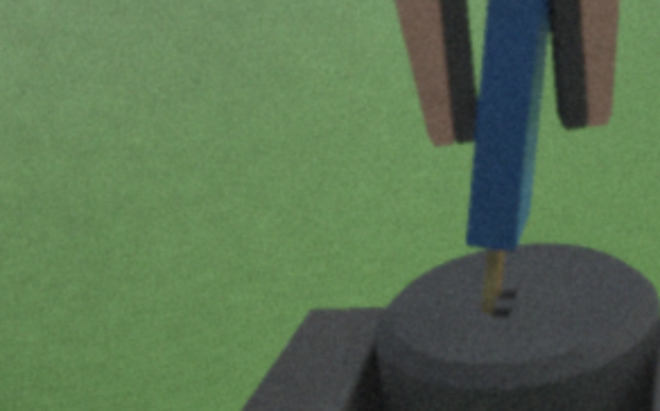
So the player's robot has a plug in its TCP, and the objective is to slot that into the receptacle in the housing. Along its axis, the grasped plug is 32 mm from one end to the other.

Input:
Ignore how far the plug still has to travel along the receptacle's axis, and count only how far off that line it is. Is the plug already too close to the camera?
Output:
Yes
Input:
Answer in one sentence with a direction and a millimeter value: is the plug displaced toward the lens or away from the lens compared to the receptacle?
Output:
It is displaced 3 mm toward the lens.
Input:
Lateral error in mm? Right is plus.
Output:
-1 mm
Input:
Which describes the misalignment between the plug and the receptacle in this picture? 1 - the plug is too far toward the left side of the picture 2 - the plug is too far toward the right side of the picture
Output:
1
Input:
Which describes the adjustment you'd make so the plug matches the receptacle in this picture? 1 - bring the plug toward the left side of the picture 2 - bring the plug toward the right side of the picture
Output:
2
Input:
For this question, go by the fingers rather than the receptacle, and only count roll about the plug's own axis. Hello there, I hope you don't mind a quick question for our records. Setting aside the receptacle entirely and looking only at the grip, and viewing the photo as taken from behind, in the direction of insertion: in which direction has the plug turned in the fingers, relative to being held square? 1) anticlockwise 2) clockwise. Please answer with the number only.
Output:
2
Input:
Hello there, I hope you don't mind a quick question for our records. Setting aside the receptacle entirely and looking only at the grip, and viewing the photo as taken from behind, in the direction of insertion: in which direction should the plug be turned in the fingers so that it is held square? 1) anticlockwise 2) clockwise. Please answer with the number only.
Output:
1
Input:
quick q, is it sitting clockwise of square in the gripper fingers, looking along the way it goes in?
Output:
yes
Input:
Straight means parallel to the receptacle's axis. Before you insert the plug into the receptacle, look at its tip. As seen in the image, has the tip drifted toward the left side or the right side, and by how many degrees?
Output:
The left side, 10 degrees
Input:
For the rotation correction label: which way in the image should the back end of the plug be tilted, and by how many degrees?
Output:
Left, 10°
